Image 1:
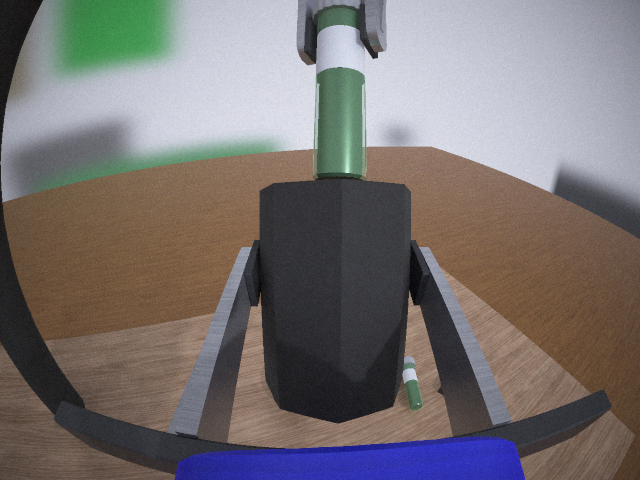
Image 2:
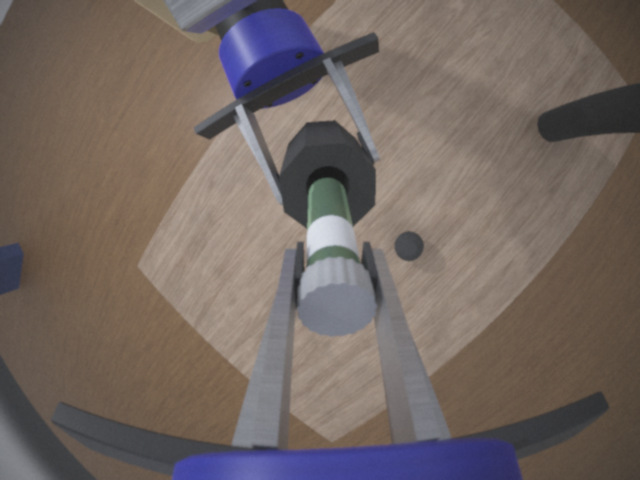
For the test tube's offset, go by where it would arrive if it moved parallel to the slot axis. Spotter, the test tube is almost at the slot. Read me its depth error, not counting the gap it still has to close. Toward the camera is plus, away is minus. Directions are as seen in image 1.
-2.0 mm
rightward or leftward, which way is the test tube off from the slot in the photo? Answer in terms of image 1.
rightward
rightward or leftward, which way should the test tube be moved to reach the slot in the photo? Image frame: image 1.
leftward
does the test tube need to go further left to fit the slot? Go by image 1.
yes
